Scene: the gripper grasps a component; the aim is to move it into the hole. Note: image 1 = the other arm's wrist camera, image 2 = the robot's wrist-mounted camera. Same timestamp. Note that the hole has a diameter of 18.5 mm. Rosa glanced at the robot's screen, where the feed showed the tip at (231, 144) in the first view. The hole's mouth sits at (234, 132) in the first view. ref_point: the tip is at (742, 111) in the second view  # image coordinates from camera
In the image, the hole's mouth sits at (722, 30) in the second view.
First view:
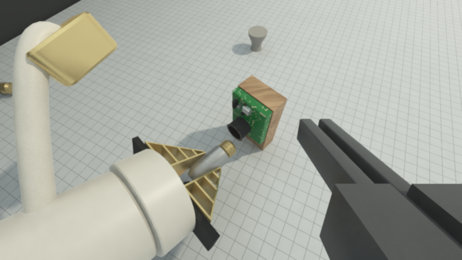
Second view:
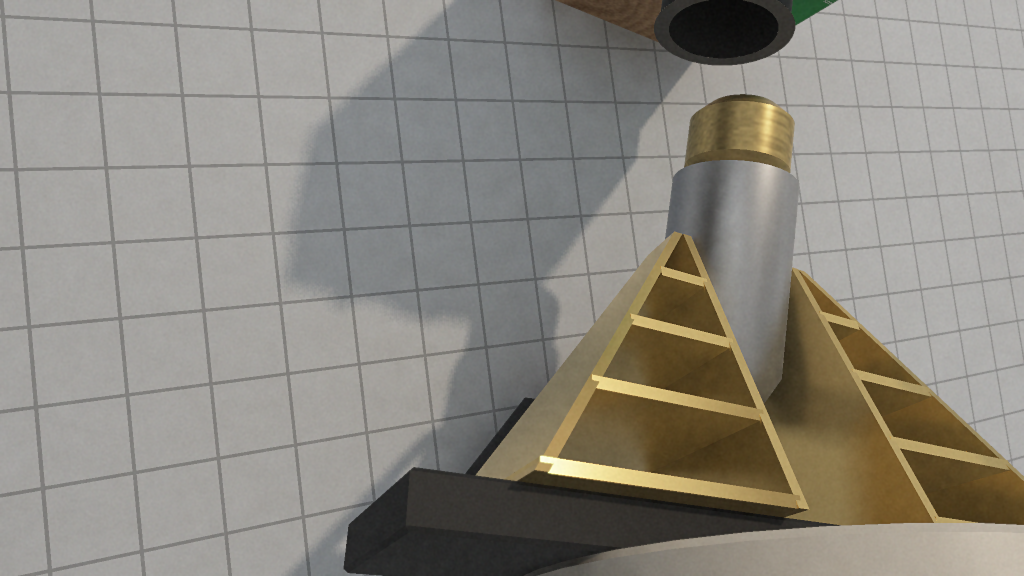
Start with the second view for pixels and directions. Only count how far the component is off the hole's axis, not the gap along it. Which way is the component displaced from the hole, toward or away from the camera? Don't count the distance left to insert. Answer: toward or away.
away

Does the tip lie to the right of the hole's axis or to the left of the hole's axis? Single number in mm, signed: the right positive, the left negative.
4.9
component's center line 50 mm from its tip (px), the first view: (195, 176)
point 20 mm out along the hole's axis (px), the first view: (221, 144)
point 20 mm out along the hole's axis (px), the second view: (710, 137)
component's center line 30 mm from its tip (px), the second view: (724, 272)
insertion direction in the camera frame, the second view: [0.16, -0.97, 0.17]
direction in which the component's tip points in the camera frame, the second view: [0.17, -0.97, 0.19]
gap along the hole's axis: 11.9 mm
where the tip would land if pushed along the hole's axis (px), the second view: (749, 50)
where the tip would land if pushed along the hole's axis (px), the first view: (239, 137)
